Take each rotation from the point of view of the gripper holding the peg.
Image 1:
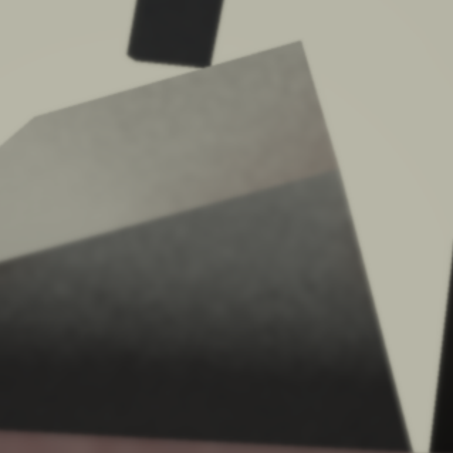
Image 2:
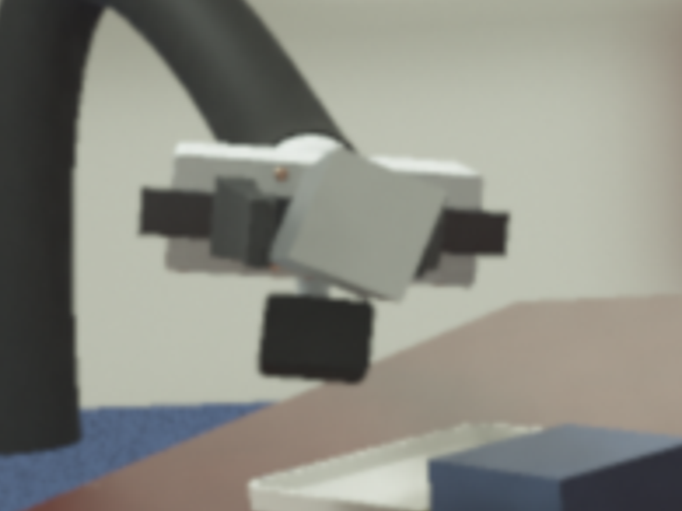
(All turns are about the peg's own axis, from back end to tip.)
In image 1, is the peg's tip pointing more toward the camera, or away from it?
away

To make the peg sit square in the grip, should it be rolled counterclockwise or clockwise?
clockwise
